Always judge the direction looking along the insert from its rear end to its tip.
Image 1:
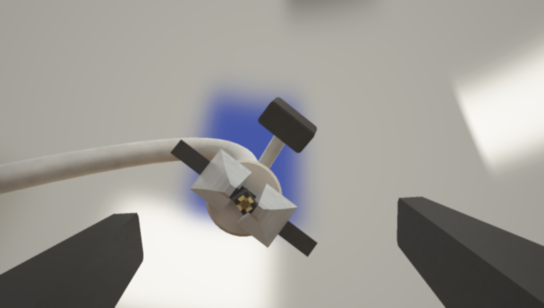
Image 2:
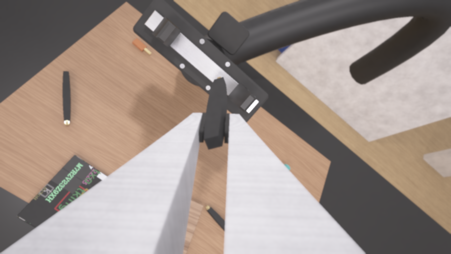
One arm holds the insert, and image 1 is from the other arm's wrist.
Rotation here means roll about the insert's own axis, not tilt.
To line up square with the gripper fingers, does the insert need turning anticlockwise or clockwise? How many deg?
clockwise, 19°
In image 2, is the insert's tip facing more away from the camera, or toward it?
away
